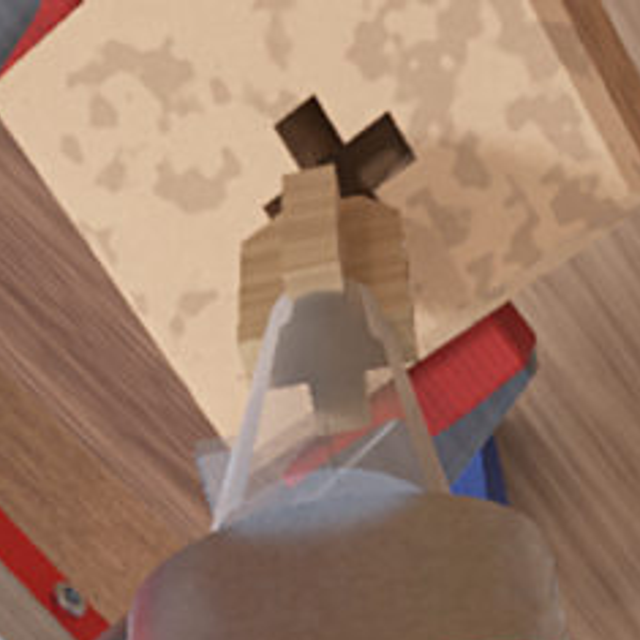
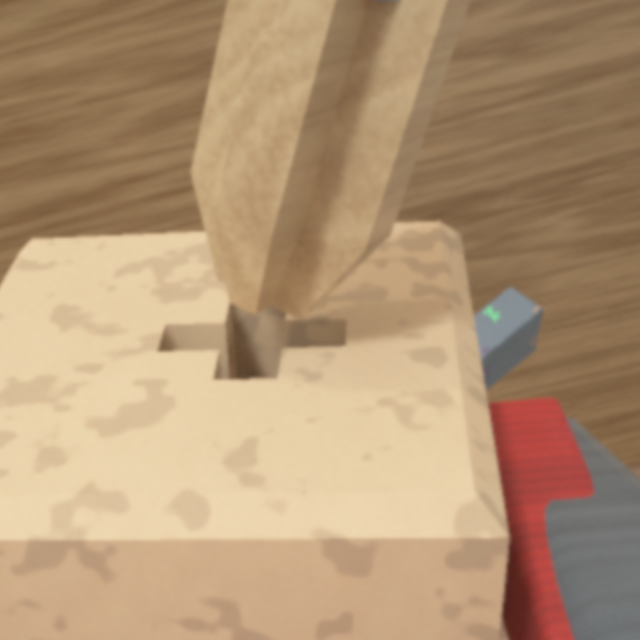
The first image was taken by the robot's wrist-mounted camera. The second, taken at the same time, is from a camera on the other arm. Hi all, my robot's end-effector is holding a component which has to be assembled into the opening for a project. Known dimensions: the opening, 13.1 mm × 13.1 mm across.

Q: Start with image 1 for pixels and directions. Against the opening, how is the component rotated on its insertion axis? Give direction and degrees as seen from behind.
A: Clockwise 24.8°
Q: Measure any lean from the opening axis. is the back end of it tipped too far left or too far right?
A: right
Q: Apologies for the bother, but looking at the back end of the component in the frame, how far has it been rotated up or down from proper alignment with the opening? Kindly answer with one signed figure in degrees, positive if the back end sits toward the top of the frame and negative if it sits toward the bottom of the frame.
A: -13.8°
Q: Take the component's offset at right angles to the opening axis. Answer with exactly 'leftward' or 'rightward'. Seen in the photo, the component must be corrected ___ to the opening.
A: rightward
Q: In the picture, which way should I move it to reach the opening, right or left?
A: right
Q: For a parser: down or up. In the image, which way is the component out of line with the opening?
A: down
